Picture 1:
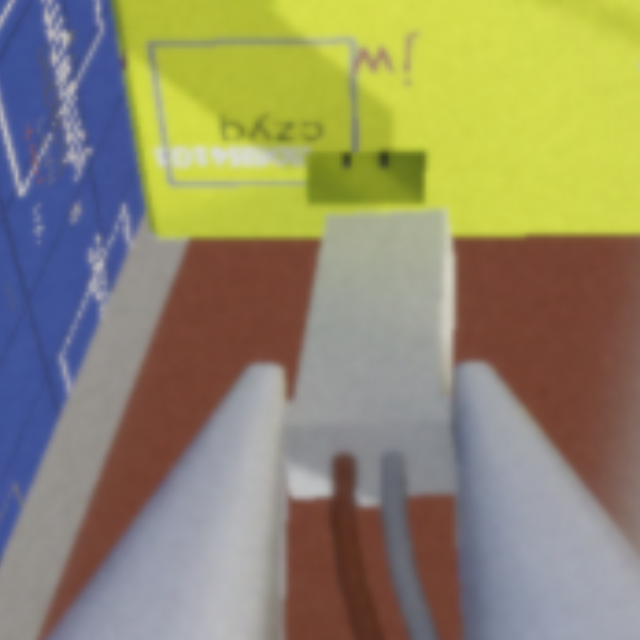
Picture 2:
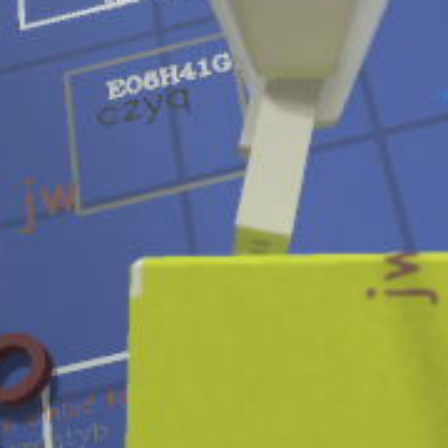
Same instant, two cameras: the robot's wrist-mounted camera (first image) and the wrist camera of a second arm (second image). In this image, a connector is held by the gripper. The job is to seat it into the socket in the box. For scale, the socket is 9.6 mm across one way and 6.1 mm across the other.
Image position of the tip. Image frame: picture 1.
(390, 239)
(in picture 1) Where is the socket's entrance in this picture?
(365, 178)
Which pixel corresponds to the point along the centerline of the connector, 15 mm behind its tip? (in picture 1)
(376, 382)
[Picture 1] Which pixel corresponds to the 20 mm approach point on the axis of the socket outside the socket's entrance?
(369, 393)
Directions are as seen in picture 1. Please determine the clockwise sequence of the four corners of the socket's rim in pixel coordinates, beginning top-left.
(303, 151), (426, 150), (425, 204), (306, 205)
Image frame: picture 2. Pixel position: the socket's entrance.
(258, 316)
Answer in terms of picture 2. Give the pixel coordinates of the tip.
(260, 248)
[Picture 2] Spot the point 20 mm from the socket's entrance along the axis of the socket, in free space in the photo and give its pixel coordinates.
(257, 131)
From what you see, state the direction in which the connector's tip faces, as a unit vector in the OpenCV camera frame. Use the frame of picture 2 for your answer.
[-0.17, 0.95, -0.27]
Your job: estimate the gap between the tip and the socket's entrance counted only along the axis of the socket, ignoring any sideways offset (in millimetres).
6.7
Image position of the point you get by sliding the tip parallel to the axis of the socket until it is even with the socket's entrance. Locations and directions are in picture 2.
(260, 312)
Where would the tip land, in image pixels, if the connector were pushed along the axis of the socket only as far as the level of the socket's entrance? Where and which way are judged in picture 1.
(388, 175)
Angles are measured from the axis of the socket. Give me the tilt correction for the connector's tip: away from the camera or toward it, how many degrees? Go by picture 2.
Away from the camera, 4°
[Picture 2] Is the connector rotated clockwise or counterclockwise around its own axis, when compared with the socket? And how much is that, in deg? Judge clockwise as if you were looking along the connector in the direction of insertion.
7° counterclockwise
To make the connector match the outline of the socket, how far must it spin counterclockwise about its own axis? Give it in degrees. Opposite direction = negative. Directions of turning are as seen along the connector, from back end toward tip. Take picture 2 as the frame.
-7
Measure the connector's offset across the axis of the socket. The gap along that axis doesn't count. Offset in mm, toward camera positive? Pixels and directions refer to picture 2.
1.8 mm
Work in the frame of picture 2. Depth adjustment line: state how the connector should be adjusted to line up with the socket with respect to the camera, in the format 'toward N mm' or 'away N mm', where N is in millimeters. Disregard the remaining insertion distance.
away 1.8 mm
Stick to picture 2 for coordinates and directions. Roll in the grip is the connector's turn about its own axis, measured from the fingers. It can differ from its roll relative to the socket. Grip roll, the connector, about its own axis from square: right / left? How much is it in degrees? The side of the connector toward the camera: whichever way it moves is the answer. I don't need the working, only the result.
7° right
